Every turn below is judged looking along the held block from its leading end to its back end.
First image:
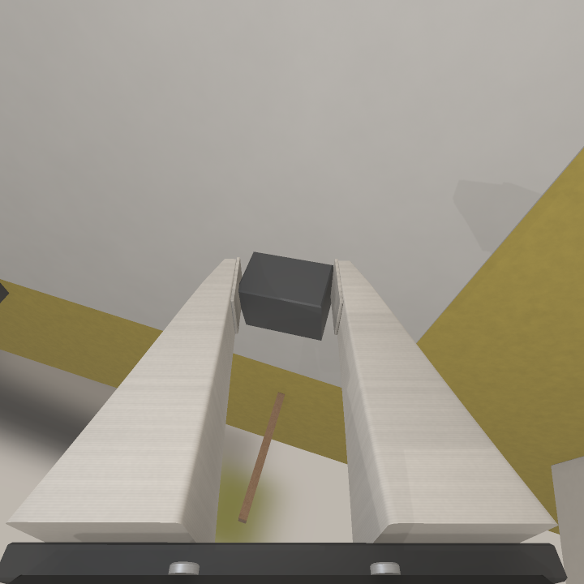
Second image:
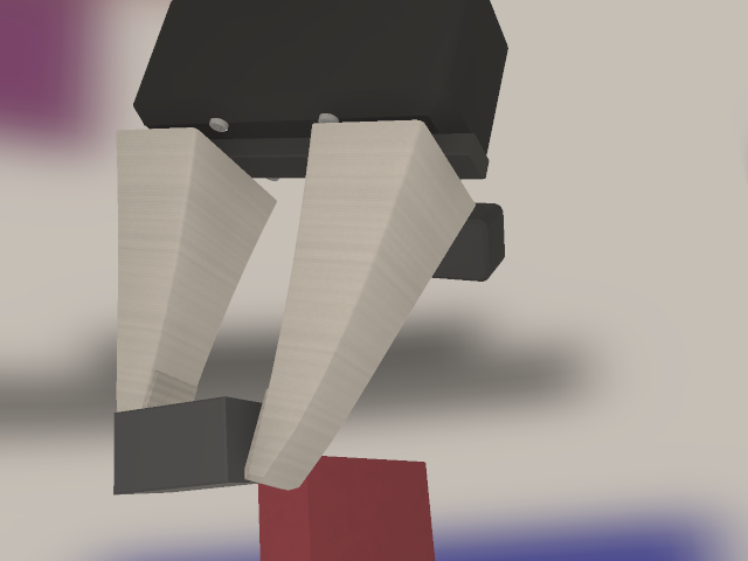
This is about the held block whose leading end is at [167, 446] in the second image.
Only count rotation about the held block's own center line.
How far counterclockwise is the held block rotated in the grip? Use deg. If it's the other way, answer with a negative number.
+16
